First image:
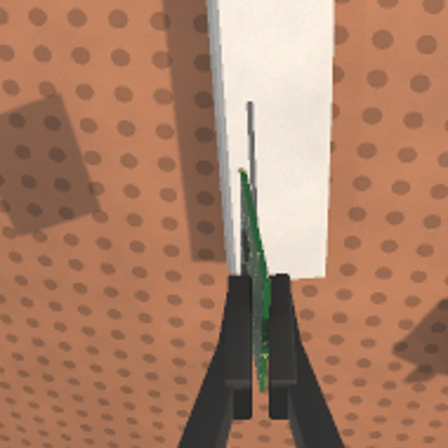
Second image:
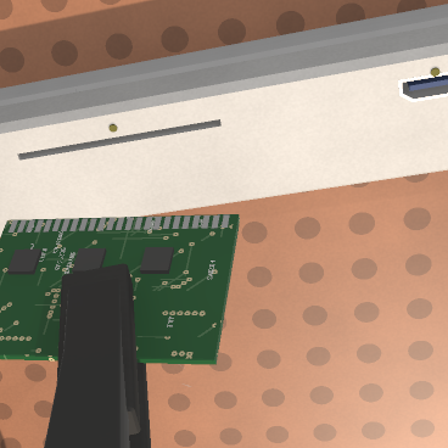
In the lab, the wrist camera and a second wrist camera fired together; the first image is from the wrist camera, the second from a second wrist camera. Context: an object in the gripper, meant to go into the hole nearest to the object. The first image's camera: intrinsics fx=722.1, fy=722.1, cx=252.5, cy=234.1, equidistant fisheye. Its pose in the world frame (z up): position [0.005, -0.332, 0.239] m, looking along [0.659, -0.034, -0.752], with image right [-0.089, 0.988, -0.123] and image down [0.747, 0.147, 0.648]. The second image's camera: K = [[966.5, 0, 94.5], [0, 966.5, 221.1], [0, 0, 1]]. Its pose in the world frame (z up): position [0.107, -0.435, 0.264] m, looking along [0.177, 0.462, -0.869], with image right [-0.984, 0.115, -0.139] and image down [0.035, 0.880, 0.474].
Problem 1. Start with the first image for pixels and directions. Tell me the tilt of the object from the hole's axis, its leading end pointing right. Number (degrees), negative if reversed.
-4.5

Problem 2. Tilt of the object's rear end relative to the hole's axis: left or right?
right

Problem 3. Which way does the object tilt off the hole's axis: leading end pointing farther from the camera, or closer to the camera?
closer

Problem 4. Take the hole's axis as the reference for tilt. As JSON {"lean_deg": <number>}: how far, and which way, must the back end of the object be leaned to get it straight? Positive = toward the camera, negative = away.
{"lean_deg": 9.0}

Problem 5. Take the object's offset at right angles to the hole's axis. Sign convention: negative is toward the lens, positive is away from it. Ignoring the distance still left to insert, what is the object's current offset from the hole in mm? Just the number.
-4.8

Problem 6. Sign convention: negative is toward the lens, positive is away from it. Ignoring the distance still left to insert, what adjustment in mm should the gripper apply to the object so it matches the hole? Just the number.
4.8

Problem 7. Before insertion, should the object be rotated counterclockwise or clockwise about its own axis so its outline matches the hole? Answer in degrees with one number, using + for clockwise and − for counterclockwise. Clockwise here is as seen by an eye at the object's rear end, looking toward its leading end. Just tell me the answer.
-1.5

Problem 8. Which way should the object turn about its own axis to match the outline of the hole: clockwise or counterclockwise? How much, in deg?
1.5° counterclockwise

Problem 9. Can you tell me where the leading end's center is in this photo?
[243, 234]

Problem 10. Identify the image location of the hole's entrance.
[252, 169]

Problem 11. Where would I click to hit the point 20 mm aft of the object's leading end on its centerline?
[254, 291]

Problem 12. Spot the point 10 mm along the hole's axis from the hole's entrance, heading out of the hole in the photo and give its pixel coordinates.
[254, 187]

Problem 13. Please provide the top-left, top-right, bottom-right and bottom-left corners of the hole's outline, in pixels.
[246, 102], [252, 102], [258, 228], [252, 228]

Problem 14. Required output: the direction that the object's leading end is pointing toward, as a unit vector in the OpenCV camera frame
[-0.15, -0.75, 0.65]

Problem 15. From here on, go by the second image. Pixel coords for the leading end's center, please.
[119, 219]

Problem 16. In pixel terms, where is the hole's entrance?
[117, 140]

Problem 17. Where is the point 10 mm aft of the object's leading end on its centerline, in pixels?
[109, 254]

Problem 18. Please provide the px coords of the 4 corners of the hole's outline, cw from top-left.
[18, 153], [218, 119], [220, 126], [20, 160]

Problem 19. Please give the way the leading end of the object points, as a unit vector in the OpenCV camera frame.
[0.22, -0.71, 0.67]

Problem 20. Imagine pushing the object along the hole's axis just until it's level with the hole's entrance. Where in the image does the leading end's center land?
[130, 120]

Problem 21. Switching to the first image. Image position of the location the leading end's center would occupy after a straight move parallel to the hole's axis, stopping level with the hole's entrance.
[236, 158]

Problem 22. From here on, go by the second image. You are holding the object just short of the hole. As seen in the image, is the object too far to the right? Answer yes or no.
Yes

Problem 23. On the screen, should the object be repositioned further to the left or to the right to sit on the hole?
It should be repositioned further to the left.
